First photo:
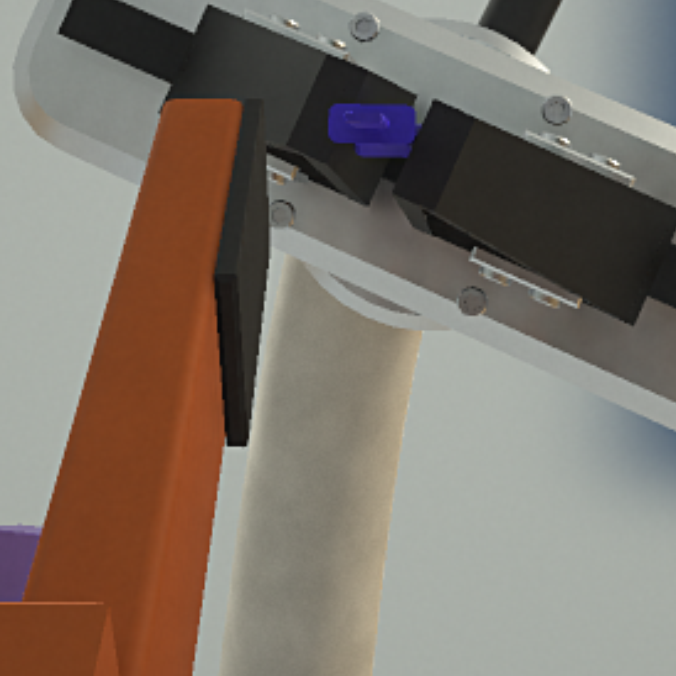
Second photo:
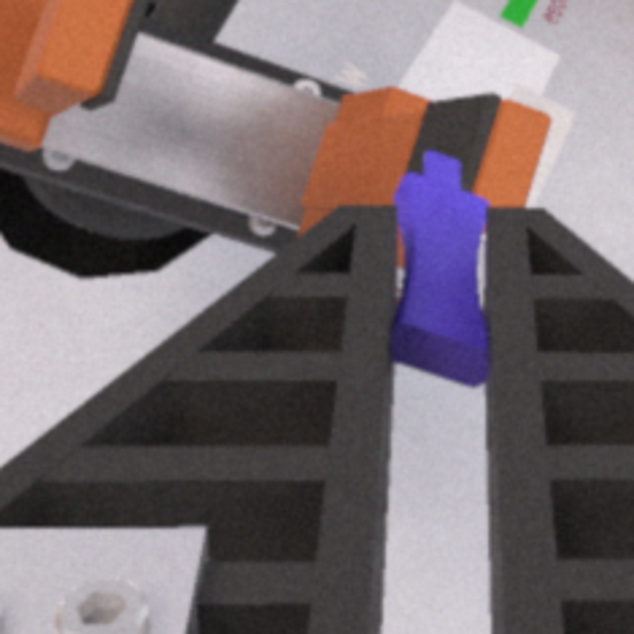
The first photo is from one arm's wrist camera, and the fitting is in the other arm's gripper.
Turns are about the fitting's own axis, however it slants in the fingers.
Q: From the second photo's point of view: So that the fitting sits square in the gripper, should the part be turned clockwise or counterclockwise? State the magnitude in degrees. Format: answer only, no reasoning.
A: 22.2° counterclockwise
